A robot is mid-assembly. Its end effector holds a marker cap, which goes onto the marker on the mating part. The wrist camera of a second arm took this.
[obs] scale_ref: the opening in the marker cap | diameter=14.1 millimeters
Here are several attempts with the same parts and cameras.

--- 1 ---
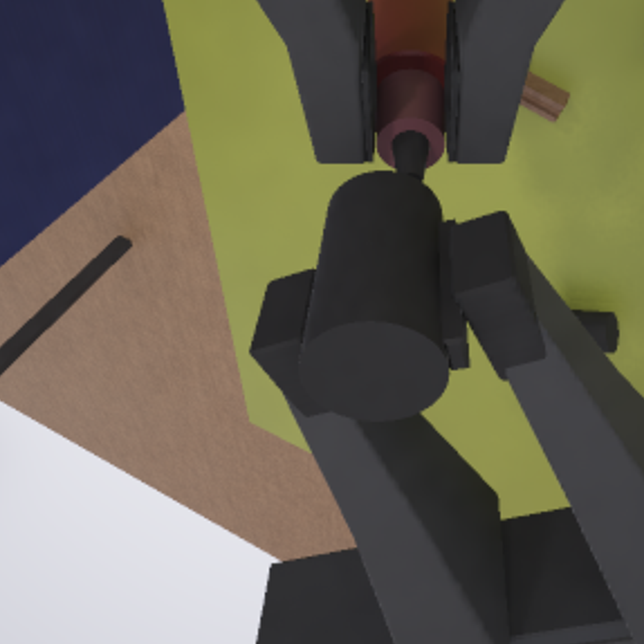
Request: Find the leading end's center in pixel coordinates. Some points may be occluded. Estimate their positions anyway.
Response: (385, 216)
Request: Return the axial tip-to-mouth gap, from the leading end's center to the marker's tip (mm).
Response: 5 mm

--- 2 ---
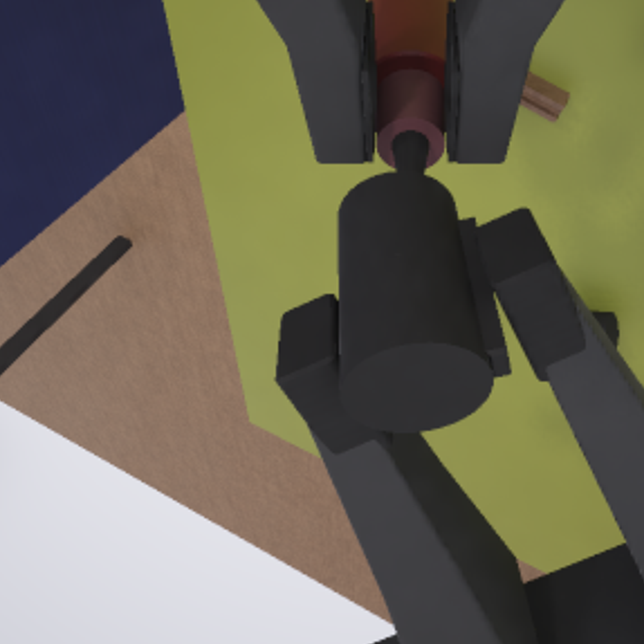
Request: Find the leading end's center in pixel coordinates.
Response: (397, 215)
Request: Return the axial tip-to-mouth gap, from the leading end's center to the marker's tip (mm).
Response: 7 mm
